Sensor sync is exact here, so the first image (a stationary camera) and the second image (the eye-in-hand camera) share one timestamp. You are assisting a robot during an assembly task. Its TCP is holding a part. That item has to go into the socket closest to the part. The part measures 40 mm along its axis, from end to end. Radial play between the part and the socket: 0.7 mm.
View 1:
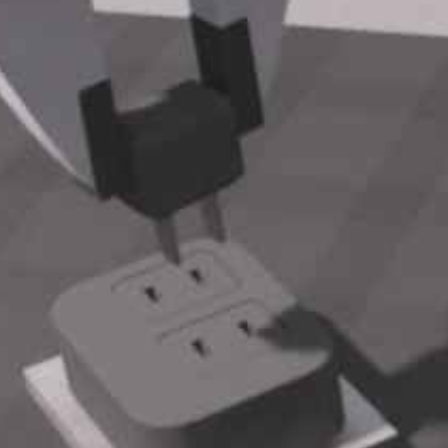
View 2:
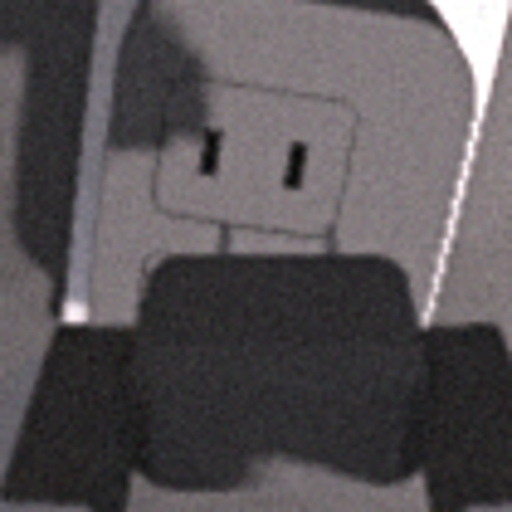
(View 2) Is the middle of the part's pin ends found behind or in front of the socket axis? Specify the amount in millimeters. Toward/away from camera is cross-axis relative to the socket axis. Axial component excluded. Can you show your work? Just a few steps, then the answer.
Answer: View 2: tip at x=277, y=245, socket at x=253, y=159
View 1: tip at x=194, y=250, socket at x=225, y=338
Let g be the gap along the axis, d the offset away from view 2's camera, and s the offset to the right in view 2
s ≈ 3.6 mm
In view 2 it looks 10.5 mm out along the axis: 0.38 g + 0.92 d - 0.03 s = 10.5
In view 1 it looks 21.8 mm out along the axis: 0.82 g + 0.51 d - 0.26 s = 21.8
Solving: g = 27.7 mm, d = 0.1 mm
So: behind, 0.1 mm
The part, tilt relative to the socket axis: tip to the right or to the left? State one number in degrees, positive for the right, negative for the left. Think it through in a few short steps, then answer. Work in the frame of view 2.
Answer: Tip at x=277, y=245
30 mm back along its center line: x=277, y=380
If it were straight, that would be at x=277, y=380
The difference has a component of 0.1 px to the right
At about 10.05 px/mm, that's 0.1 / 10.05 = 0.0 mm
Its back end leans asin(0.0 / 30) = 0° that way
So: 0
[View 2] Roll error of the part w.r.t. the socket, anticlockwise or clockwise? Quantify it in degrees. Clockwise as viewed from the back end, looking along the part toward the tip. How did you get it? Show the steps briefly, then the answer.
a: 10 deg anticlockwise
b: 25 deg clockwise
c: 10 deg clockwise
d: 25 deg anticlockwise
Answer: Across its tip, its midline runs from x=220, y=245 to x=335, y=245
Matched to the socket, that would run from x=221, y=237 to x=334, y=254
So it's rolled about 10° anticlockwise
So: a
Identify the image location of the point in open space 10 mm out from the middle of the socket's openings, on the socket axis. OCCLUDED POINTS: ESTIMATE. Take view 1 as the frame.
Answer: x=218, y=305
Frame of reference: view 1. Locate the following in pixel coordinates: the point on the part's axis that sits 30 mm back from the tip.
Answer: x=173, y=142
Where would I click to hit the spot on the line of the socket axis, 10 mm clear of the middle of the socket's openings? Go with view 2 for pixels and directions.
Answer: x=251, y=186
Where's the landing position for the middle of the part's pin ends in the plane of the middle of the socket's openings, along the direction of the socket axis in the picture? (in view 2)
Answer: x=278, y=160
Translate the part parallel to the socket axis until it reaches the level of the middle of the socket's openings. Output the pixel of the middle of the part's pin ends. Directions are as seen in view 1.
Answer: x=212, y=344
